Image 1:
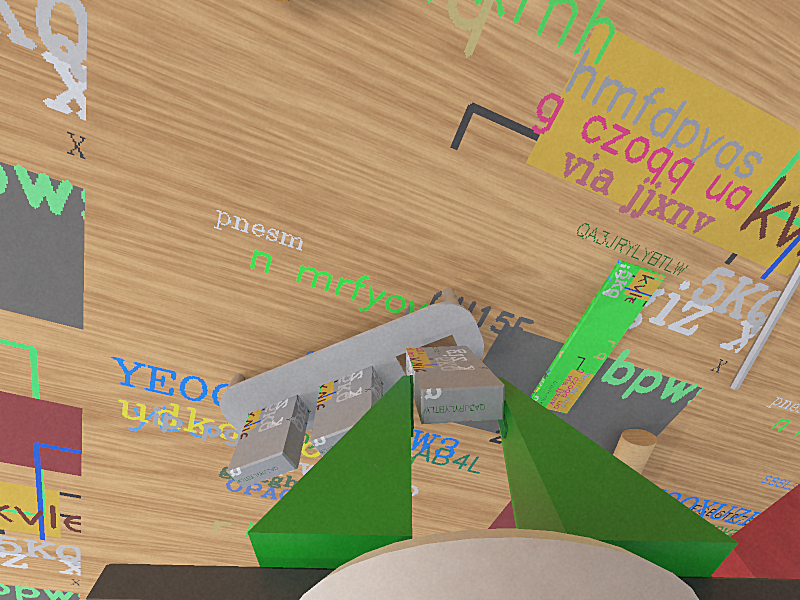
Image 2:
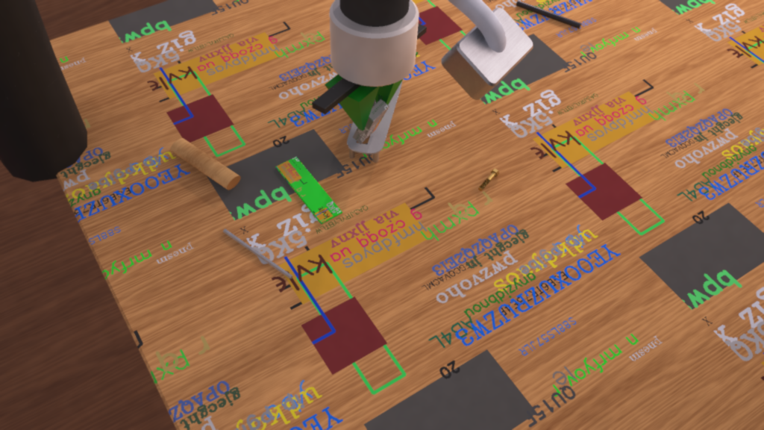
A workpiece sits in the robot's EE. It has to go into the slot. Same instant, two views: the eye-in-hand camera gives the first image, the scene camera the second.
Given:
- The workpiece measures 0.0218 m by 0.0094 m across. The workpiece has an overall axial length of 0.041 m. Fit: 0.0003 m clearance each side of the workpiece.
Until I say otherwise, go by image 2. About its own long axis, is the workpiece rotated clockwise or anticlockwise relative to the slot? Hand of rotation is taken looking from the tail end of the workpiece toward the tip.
Clockwise
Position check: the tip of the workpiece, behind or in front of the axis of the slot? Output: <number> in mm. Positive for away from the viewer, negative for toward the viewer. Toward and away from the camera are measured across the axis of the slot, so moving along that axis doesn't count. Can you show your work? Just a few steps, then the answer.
Image 2: tip at (364, 133), slot at (364, 134)
Image 1: tip at (436, 359), slot at (428, 355)
Let g be the gap along the axis, d the offset away from image 2's camera, and s the offset to the right in image 2
s ≈ -0.5 mm
In image 2 it looks 0.7 mm out along the axis: 0.69 g + 0.73 d = 0.7
In image 1 it looks 2.4 mm across the axis (right is positive): -0.9 d - 0.44 s = 2.4
Solving: g = 3.6 mm, d = -2.4 mm
=> -2.4
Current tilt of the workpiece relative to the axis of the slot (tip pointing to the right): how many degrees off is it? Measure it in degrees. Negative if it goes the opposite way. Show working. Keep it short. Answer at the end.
Tip at (364, 133)
30 mm back along its center line: (373, 116)
If it were straight, that would be at (364, 108)
The difference has a component of 9.5 px to the right
At about 1.2 px/mm, that's 9.5 / 1.2 = 7.9 mm
Its tail end leans asin(7.9 / 30) = 15° that way, so its tip points to the left
=> -15
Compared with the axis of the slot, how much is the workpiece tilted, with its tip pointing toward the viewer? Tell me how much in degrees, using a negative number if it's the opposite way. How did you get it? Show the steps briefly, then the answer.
Tip at (364, 133)
30 mm back along its center line: (373, 116)
If it were straight, that would be at (364, 108)
The difference has a component of 6.2 px toward the viewer
At about 0.86 px/mm, that's 6.2 / 0.86 = 7.2 mm
Its tail end leans asin(7.2 / 30) = 14° that way, so its tip points away from the viewer
=> -14
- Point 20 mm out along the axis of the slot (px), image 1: (435, 393)
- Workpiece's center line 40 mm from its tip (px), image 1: (462, 403)
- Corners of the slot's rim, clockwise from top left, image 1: (395, 356), (452, 334), (461, 354), (406, 375)
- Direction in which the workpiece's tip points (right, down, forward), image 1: [-0.08, -0.14, 0.99]
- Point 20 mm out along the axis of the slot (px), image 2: (364, 118)
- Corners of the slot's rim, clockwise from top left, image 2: (362, 124), (373, 126), (367, 144), (356, 142)
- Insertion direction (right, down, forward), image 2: [-0.02, 0.60, 0.80]
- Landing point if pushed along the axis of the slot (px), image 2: (364, 136)
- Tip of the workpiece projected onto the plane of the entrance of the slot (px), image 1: (434, 353)
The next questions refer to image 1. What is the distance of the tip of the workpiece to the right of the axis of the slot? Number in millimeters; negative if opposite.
2.4
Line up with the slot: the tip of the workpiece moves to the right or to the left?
Left
